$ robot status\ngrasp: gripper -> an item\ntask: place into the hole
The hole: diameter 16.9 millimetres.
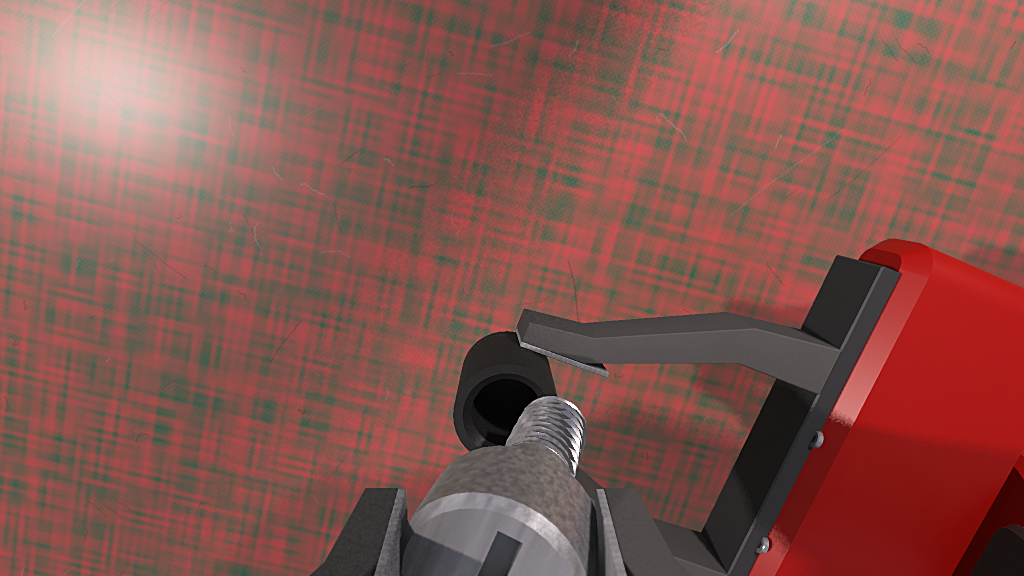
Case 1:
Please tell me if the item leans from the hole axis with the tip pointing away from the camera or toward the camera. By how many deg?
toward, 3°
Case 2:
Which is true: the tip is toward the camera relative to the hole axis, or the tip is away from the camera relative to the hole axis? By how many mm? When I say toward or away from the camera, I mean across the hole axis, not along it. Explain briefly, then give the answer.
Tip at (554, 426), hole at (506, 415)
Gap along the axis ≈ 4.3 mm
Pushed straight in, it lands at (552, 418)
Its miss has a component of 8.0 px away from the camera
Scale that way ≈ 4.02 px/mm
Offset = 8.0 / 4.02 = 2.0 mm
Final answer: away, 2.0 mm
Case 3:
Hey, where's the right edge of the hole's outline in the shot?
(542, 411)
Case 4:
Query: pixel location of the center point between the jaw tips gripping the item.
(501, 528)
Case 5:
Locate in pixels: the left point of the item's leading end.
(523, 425)
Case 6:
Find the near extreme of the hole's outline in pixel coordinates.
(502, 381)
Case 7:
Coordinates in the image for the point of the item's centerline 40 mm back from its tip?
(509, 532)
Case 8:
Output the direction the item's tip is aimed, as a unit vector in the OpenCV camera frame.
[0.25, -0.25, 0.94]
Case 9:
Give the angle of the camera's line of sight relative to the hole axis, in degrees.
22°
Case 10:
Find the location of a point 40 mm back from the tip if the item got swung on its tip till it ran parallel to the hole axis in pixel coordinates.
(573, 520)
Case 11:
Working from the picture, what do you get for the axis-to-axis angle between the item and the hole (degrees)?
16°
